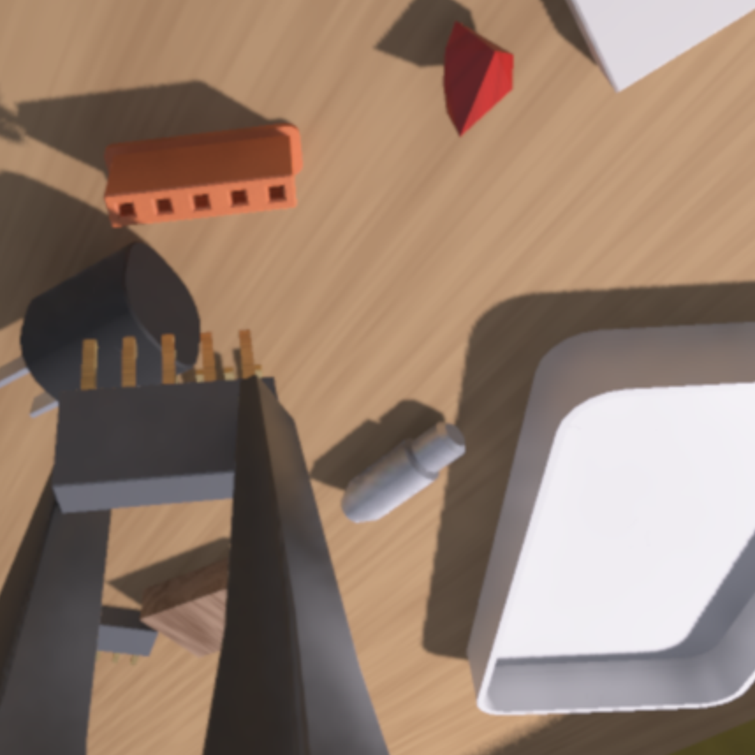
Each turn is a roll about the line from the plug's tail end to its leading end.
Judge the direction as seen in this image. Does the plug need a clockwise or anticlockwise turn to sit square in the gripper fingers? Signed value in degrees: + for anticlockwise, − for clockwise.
31
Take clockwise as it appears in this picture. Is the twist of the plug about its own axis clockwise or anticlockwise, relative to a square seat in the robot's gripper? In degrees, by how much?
clockwise, 31°
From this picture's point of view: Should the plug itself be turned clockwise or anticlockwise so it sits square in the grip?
anticlockwise
